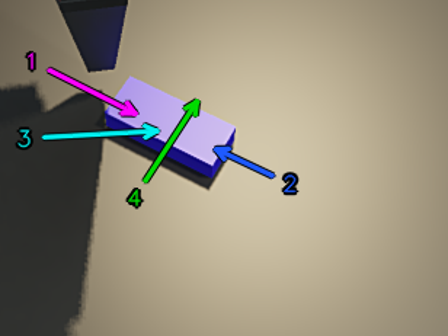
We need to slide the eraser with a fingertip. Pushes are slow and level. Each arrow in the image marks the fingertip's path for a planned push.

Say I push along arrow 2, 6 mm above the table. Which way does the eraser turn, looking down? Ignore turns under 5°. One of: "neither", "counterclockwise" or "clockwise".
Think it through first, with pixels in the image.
The push goes from [272, 175] to [216, 149].
In the image, it goes mostly left.
The center of mass is at [170, 126].
The push's line passes through the center of mass.
Pushing left, through the center of mass, slides it with almost no turn.
Answer: neither
